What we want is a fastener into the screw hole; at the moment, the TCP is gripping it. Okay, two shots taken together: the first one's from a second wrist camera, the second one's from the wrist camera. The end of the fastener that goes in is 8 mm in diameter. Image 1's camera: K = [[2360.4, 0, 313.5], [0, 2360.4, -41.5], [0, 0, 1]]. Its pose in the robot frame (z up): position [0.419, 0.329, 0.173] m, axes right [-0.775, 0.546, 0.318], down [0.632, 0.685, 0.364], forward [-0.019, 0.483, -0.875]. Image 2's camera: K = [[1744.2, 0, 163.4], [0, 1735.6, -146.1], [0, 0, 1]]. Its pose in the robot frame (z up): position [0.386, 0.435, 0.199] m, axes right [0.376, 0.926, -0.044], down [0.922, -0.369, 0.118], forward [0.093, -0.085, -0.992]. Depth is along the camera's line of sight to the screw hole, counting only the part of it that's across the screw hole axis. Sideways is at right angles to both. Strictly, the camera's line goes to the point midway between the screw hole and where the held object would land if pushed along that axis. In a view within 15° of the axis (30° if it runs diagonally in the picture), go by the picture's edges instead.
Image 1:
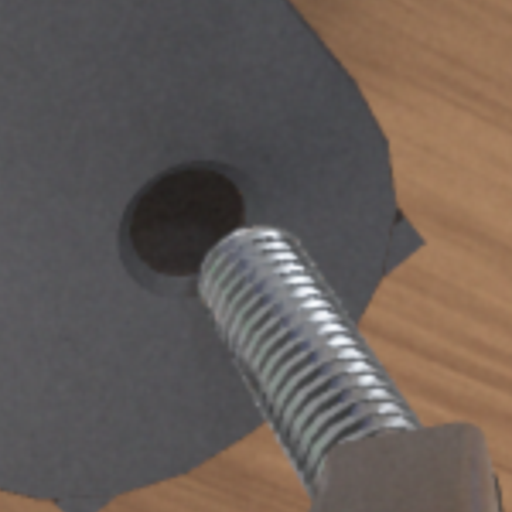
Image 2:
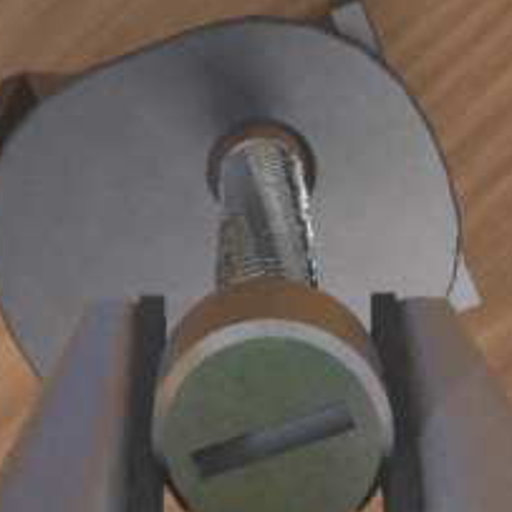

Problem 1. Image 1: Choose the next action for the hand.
Move the fastener 1.9 mm to the left. Then push it straight in.
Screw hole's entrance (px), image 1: [192, 230]
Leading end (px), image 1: [251, 274]
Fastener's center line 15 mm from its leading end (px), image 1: [322, 390]
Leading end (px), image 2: [262, 176]
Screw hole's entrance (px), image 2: [261, 171]
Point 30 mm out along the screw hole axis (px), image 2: [265, 281]
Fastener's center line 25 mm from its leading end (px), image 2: [265, 271]
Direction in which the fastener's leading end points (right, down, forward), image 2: [0.04, -0.12, 0.99]
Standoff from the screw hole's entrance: 7.9 mm
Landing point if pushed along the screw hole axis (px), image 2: [261, 152]
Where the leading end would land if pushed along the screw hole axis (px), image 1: [218, 220]
